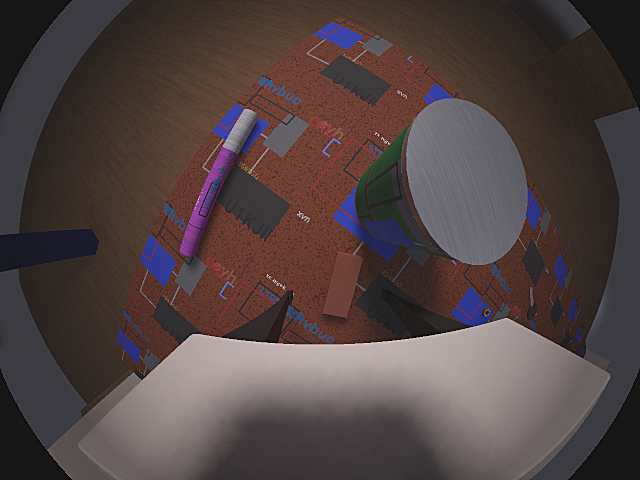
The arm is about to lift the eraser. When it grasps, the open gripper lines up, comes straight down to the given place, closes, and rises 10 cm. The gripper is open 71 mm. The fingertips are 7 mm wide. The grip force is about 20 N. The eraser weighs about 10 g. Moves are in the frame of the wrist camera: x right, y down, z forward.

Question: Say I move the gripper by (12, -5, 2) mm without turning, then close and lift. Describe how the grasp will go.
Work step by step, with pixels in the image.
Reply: Open fingertips: (308, 287) and (394, 286)
Their height above the table: 16 mm
Way in: clear.
Between the pads: nothing. They close 5 mm short of it.
Answer: The fingers miss it, and close on air.

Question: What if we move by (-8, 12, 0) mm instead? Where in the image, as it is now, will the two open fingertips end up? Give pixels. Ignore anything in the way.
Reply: (284, 307) and (371, 307)

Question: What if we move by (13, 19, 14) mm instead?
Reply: (310, 311) and (389, 309)

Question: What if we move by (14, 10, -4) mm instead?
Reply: (310, 308) and (398, 305)

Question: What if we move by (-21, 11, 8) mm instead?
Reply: (269, 303) and (353, 304)
